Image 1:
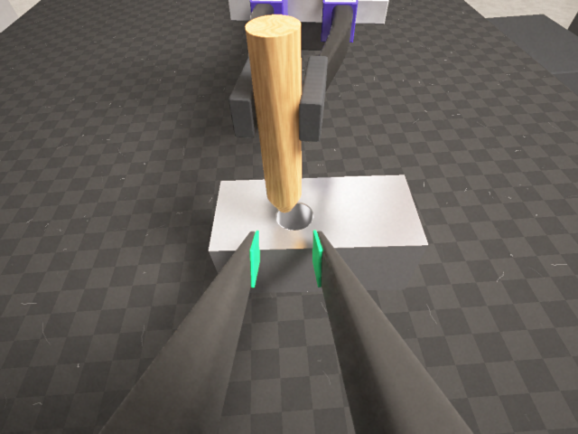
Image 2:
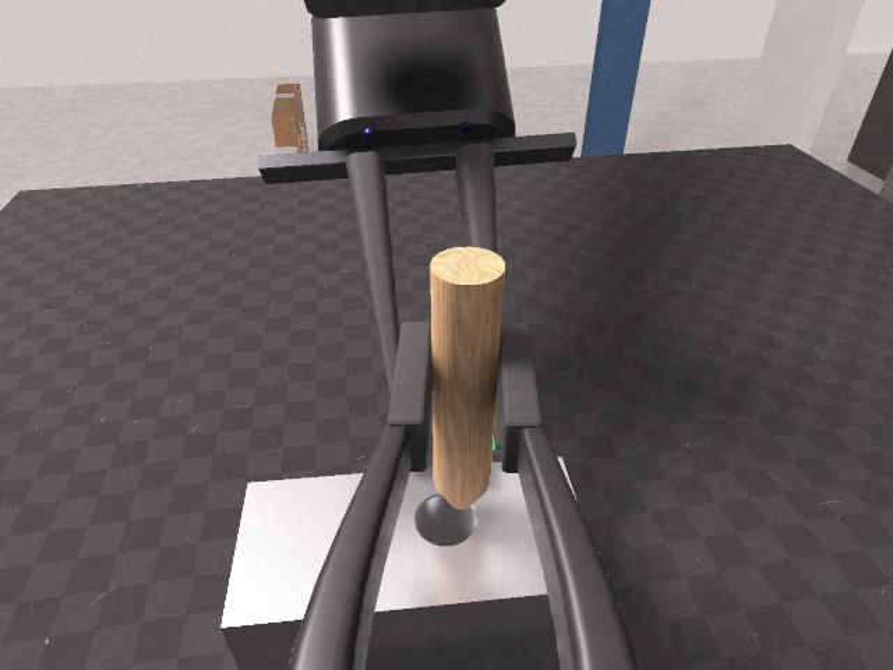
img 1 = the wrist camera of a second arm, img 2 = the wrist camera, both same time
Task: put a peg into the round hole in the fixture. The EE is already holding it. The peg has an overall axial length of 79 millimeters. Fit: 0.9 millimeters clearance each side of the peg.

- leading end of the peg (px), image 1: (285, 207)
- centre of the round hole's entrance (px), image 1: (294, 215)
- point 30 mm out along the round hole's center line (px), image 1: (293, 169)
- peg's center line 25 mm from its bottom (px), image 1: (282, 167)
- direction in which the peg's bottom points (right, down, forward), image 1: [0.04, 0.62, 0.78]
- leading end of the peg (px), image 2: (461, 500)
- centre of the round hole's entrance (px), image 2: (445, 518)
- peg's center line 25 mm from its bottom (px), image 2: (462, 440)
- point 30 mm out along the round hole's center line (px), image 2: (446, 449)
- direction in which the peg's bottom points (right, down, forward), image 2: [0.00, 0.80, 0.60]
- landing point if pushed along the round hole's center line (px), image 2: (460, 515)
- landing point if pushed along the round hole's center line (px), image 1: (285, 216)
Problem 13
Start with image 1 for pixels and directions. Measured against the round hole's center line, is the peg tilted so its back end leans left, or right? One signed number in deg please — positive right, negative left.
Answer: 0
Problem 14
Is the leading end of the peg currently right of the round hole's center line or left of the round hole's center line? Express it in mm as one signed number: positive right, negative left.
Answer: -4.5
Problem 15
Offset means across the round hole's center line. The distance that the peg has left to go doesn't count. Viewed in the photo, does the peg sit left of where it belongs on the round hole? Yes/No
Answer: Yes
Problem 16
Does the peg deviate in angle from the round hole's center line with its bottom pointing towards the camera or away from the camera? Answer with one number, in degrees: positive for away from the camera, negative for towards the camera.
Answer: 0
